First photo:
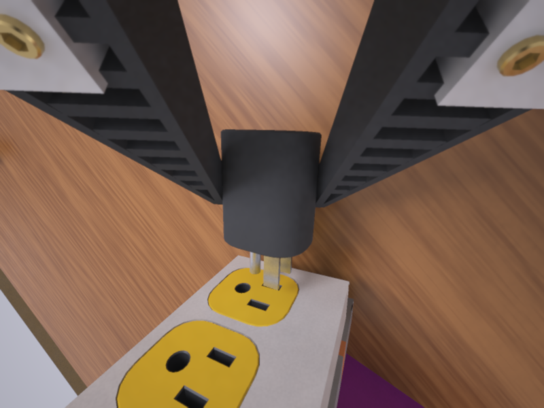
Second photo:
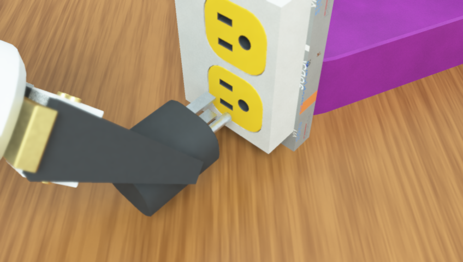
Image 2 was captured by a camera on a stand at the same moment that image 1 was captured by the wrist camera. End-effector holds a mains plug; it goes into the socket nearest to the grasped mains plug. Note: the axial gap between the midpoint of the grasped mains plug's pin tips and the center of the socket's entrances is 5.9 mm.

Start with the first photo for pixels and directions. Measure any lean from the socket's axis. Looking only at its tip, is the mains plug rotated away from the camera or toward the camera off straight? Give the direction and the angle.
Toward the camera, 2°
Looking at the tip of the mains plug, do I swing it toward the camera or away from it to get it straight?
Away
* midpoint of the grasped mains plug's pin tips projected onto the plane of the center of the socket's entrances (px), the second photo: (228, 102)
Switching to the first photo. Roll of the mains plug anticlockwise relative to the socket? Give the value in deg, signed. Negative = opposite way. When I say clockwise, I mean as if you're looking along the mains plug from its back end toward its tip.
-2
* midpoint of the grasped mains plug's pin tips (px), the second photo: (220, 109)
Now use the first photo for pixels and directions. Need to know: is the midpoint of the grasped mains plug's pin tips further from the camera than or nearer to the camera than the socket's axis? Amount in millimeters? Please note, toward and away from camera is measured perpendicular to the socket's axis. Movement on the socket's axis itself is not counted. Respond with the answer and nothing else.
2 mm further
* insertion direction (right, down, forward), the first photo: [0.02, 0.95, 0.31]
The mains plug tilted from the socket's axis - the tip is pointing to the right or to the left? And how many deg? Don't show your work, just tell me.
3 degrees left
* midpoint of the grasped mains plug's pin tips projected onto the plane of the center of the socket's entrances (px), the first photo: (267, 287)
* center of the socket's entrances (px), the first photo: (254, 291)
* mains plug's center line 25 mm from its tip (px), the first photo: (268, 220)
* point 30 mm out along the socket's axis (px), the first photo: (251, 226)
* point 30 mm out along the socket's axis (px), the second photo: (189, 134)
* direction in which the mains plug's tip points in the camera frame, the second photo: [0.69, -0.57, 0.44]
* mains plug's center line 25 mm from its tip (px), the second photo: (181, 139)
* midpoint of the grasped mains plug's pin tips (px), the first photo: (267, 275)
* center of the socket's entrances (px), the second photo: (234, 99)
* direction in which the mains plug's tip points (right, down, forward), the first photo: [-0.03, 0.96, 0.27]
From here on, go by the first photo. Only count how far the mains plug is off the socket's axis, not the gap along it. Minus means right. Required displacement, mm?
6 mm
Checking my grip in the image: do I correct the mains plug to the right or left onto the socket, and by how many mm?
Left, 6 mm
